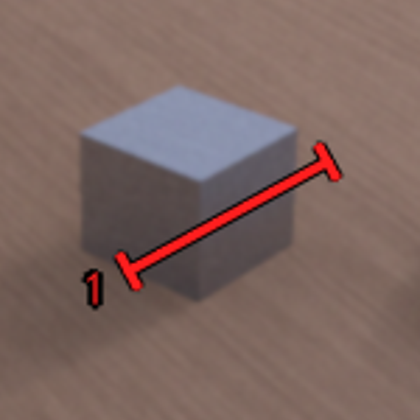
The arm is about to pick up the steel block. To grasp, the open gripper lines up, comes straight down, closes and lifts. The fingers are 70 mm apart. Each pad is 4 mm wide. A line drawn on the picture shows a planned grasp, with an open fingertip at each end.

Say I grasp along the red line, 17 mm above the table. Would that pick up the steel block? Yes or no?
Yes
